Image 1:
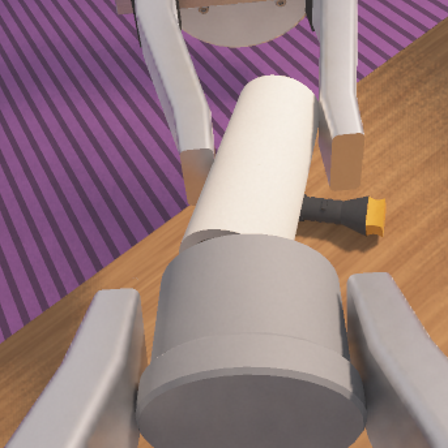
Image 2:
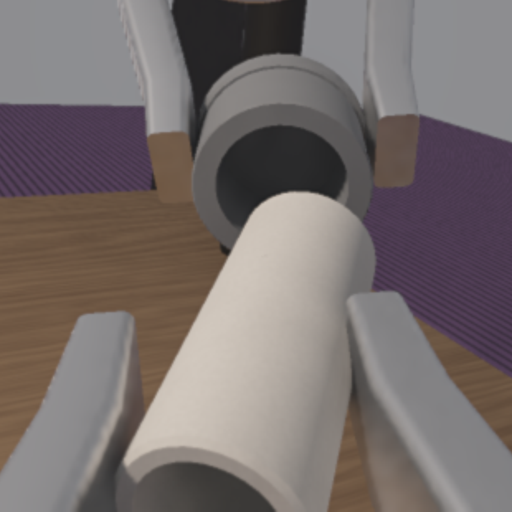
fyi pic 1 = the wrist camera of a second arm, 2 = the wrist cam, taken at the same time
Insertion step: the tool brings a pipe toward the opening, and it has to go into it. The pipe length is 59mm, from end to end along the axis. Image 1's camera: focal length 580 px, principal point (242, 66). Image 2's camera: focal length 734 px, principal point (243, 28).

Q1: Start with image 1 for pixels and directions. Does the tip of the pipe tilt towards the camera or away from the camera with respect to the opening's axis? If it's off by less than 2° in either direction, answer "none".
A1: none

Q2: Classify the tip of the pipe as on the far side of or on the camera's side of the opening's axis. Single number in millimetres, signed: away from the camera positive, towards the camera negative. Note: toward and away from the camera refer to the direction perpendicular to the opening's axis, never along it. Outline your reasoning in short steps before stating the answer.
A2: Image 1: tip at (231, 265), opening at (249, 288)
Image 2: tip at (307, 252), opening at (281, 186)
Let g be the gap along the axis, d the offset away from image 1's camera, and s the offset to the right in image 1
s ≈ -4.1 mm
In image 1 it looks 4.9 mm out along the axis: 0.84 g - 0.54 d - 0.01 s = 4.9
In image 2 it looks 12.4 mm out along the axis: 0.47 g + 0.88 d + 0.08 s = 12.4
Solving: g = 11.2 mm, d = 8.5 mm
=> 8.5

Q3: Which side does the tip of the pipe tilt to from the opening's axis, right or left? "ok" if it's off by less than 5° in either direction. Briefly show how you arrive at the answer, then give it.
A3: Tip at (231, 265)
50 mm back along its center line: (274, 125)
If it were straight, that would be at (234, 122)
The difference has a component of 39.6 px right
At about 3.31 px/mm, that's 39.6 / 3.31 = 12.0 mm
Its back end leans asin(12.0 / 50) = 14° that way, so its tip points left
=> left
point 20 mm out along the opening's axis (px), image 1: (249, 212)
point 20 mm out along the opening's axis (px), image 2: (282, 240)
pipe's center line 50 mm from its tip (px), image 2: (230, 469)
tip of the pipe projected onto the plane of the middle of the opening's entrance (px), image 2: (305, 222)
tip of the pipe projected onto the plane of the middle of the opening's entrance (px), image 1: (230, 310)

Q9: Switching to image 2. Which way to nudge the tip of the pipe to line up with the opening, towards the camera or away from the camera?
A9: towards
